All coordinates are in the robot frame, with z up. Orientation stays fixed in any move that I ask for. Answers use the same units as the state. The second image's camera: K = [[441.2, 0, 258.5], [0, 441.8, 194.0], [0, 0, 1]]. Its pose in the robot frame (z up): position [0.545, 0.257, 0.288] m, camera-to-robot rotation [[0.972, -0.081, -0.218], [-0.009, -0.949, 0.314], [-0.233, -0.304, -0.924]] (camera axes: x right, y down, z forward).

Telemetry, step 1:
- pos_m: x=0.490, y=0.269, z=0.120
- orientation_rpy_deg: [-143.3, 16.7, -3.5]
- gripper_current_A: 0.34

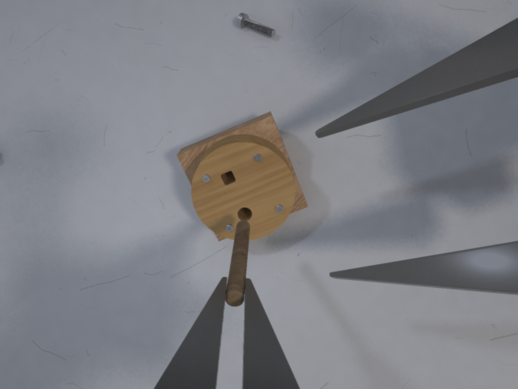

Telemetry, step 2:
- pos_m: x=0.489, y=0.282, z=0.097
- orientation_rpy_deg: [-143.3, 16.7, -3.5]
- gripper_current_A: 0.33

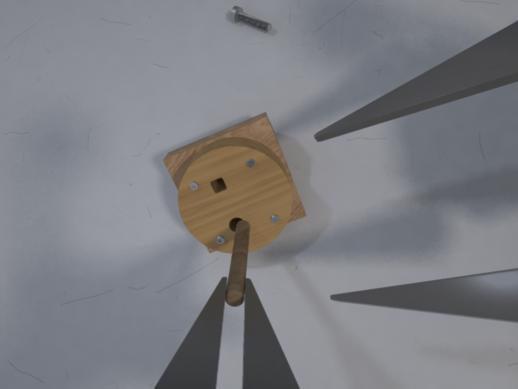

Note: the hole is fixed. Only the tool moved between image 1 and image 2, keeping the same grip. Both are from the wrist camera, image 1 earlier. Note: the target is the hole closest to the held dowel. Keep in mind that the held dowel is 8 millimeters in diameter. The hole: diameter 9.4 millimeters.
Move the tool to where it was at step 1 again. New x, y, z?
x=0.490, y=0.269, z=0.120

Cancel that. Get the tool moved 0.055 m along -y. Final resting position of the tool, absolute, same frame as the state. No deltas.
x=0.489, y=0.227, z=0.097
